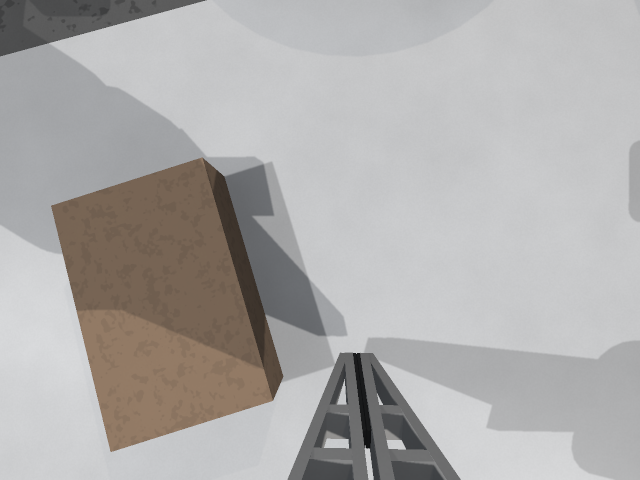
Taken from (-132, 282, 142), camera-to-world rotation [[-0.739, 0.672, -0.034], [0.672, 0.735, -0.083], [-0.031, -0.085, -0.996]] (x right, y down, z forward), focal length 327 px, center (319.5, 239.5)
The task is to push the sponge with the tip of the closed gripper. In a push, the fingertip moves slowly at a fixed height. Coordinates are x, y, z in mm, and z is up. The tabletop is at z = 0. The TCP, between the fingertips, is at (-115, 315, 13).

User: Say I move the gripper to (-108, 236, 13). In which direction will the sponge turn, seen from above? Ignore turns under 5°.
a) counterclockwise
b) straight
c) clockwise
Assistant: a

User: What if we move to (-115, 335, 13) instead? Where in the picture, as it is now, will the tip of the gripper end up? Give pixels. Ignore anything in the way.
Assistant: (393, 401)

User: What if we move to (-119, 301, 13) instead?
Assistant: (339, 326)

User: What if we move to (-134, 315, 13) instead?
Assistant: (392, 326)
